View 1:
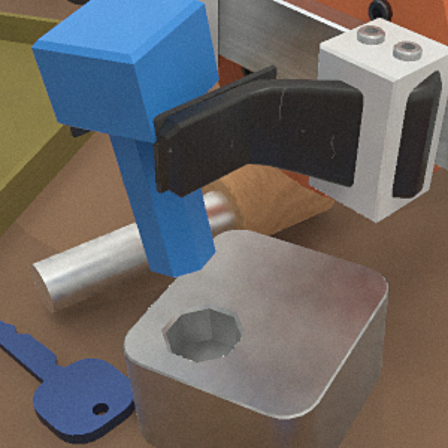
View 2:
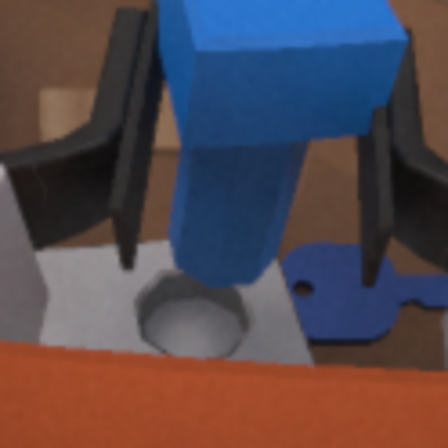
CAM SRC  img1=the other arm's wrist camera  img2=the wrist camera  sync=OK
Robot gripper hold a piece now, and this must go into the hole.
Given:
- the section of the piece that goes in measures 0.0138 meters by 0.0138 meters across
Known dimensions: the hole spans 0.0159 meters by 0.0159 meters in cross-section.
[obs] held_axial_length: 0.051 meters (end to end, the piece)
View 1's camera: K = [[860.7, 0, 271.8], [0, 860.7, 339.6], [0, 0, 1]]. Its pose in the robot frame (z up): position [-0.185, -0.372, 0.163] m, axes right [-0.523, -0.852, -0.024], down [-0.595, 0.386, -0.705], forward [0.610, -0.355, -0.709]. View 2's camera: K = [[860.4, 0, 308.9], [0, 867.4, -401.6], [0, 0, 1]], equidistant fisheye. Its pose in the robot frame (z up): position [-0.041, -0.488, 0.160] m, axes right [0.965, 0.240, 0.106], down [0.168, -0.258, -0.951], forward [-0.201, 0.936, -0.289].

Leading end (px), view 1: (181,256)
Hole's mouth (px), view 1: (203,332)
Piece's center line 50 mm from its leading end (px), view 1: (119,26)
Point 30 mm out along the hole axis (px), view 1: (191,223)
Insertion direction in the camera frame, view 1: [0.02, 0.71, 0.71]
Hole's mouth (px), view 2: (194,312)
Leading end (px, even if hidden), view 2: (220,250)
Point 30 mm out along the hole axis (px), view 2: (197,218)
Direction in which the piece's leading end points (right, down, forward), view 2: [-0.18, 0.96, 0.21]
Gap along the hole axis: 20.3 mm
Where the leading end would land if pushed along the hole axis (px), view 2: (216,310)
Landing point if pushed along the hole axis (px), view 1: (190,326)
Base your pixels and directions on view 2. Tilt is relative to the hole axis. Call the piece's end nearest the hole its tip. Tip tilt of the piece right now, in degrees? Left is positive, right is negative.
+4°
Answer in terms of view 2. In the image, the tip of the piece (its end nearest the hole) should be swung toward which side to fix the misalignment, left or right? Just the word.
right
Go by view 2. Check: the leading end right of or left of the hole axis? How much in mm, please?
Right, 3.3 mm
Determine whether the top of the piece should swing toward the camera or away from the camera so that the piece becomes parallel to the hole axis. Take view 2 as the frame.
Toward
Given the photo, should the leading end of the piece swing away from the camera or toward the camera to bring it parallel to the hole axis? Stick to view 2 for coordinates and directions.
Away
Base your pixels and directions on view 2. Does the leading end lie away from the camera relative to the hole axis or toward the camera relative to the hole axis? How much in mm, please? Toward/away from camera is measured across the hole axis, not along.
Away, 0.8 mm
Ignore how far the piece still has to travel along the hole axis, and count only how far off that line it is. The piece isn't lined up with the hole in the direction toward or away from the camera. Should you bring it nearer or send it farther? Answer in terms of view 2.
Nearer
